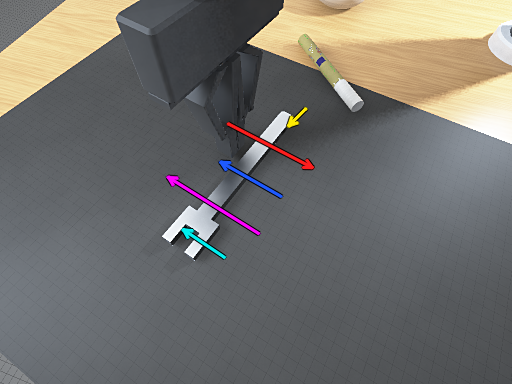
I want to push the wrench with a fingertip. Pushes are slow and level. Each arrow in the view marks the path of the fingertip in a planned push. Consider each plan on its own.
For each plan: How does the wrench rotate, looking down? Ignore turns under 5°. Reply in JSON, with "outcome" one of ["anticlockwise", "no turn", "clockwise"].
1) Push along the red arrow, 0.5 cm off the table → {"outcome": "clockwise"}
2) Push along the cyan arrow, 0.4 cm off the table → {"outcome": "clockwise"}
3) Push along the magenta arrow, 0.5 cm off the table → {"outcome": "clockwise"}
